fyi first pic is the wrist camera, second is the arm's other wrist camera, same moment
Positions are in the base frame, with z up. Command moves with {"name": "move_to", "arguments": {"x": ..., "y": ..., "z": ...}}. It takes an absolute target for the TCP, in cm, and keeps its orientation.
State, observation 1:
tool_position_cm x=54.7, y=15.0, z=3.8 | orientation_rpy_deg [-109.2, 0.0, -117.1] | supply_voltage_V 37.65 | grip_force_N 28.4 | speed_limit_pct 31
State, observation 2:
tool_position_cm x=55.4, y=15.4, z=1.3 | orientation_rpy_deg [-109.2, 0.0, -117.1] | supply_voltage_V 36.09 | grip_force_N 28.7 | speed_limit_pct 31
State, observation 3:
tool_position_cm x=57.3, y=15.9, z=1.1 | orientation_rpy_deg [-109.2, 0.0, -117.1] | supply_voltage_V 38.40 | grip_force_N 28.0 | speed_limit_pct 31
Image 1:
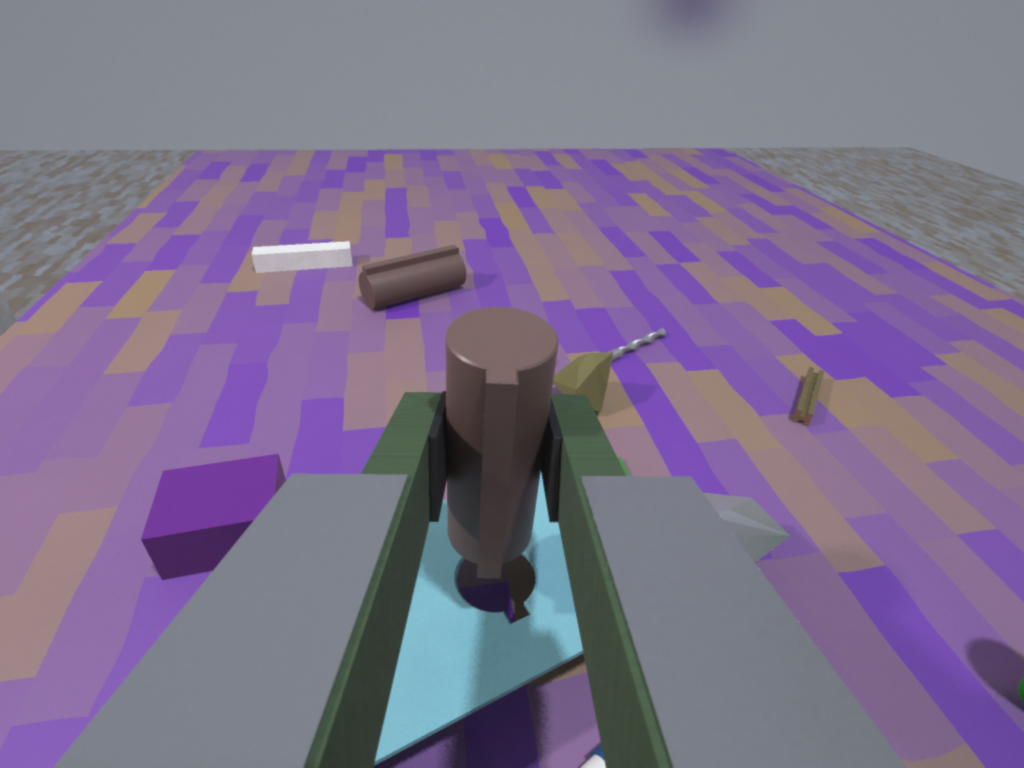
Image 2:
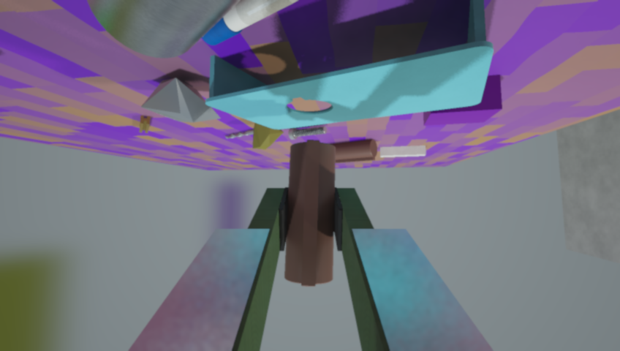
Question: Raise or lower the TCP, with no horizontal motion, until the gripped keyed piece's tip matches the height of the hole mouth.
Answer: {"name": "move_to", "arguments": {"x": 57.3, "y": 15.9, "z": -1.0}}

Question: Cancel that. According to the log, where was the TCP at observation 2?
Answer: x=55.4, y=15.4, z=1.3

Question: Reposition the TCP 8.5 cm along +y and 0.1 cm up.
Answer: {"name": "move_to", "arguments": {"x": 57.3, "y": 24.4, "z": 1.2}}
